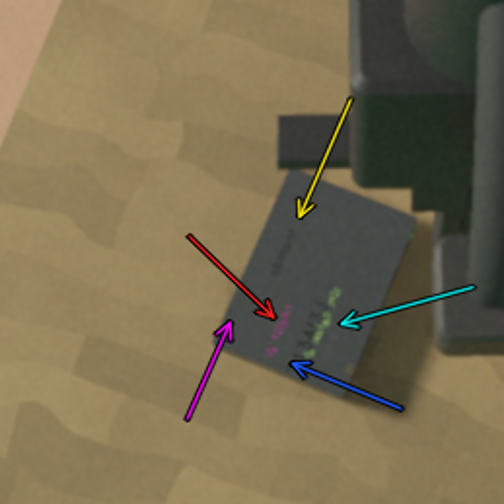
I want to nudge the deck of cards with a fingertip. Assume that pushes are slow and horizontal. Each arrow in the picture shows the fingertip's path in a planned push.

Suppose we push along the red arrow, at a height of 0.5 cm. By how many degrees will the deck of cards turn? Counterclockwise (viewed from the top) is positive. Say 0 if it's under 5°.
27
